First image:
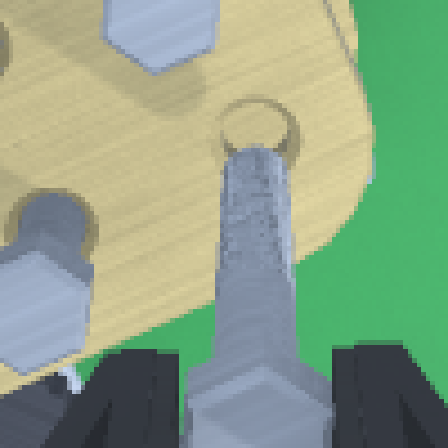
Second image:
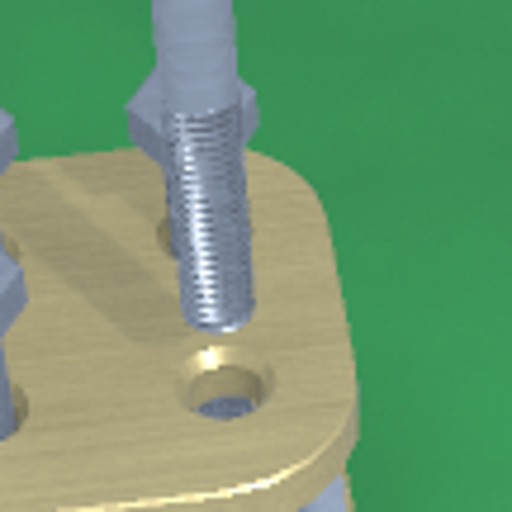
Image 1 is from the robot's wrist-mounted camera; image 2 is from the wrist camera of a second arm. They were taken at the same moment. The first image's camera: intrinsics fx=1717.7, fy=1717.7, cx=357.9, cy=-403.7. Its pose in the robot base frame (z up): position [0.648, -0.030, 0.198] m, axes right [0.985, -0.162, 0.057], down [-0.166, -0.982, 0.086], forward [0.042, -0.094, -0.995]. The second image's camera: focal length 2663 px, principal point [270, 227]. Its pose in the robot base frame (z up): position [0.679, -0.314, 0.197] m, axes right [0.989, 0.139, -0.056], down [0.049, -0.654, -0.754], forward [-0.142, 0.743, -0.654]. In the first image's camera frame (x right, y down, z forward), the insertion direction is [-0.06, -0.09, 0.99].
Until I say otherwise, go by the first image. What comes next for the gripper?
It's lined up and straight, so guide it straight in.
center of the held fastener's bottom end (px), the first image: [255, 177]
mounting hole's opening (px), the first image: [255, 141]
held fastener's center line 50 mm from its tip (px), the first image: [255, 420]
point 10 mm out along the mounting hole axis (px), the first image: [254, 176]
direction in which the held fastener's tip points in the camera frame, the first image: [-0.06, -0.08, 0.99]
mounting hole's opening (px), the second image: [224, 382]
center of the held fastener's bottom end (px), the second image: [218, 310]
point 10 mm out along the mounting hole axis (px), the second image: [218, 314]
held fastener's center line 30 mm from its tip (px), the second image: [198, 84]
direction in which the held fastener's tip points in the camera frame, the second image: [0.05, 0.76, 0.65]
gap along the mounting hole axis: 10.6 mm
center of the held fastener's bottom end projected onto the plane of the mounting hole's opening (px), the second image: [225, 381]
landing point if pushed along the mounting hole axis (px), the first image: [255, 140]
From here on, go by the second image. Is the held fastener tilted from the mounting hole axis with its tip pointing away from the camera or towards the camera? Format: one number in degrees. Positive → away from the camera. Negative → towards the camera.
0
